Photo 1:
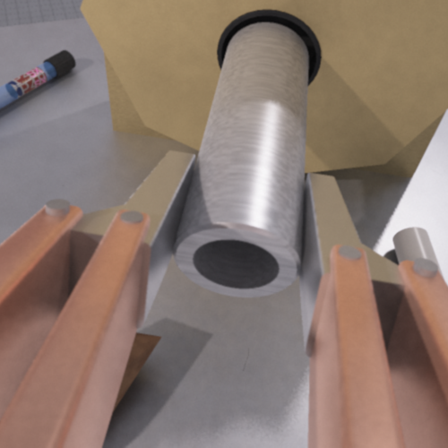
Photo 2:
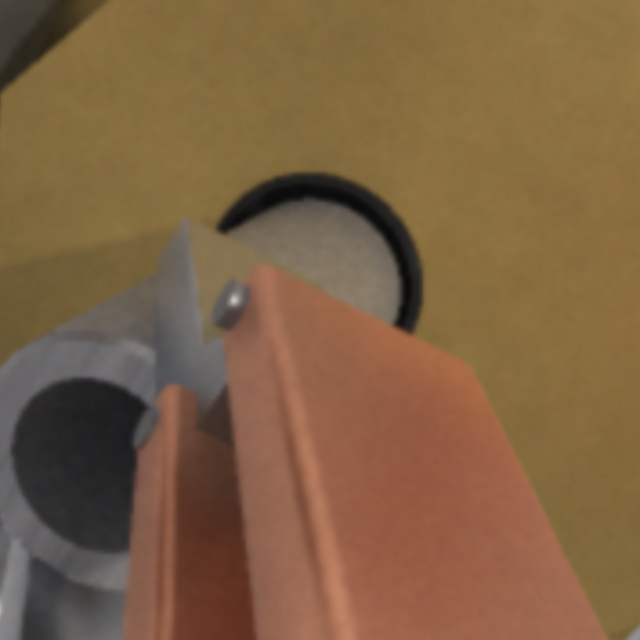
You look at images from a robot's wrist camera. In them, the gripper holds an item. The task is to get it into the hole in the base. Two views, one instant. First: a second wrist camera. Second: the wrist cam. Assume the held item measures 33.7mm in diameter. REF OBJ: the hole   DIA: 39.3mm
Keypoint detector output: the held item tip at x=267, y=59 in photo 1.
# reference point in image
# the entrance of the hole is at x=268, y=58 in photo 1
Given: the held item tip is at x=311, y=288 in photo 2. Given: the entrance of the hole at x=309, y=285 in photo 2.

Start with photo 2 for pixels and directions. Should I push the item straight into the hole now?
Yes. It's lined up and straight, so slide it straight in.
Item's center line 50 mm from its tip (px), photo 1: x=254, y=142
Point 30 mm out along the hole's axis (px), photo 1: x=261, y=103
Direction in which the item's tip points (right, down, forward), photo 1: [0.12, -0.67, 0.73]
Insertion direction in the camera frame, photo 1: [0.12, -0.67, 0.73]
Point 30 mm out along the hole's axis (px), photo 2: x=261, y=323
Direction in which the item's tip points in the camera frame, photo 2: [0.37, -0.29, 0.88]
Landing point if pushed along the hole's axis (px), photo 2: x=313, y=286
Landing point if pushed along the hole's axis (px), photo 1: x=267, y=56
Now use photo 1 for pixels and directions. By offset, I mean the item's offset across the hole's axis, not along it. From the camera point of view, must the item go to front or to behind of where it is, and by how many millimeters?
To behind, 0.8 mm
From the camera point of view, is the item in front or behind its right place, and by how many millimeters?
In front, 0.8 mm
